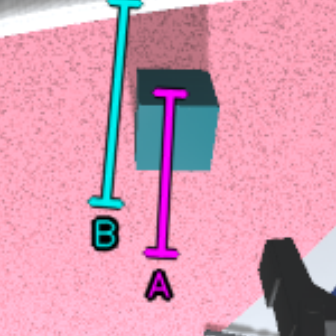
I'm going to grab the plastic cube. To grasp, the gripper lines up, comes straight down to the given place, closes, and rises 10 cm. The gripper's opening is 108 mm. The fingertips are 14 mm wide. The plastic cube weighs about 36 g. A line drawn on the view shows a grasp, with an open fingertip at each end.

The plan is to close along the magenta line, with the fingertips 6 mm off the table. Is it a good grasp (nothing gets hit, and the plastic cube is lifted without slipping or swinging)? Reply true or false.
false
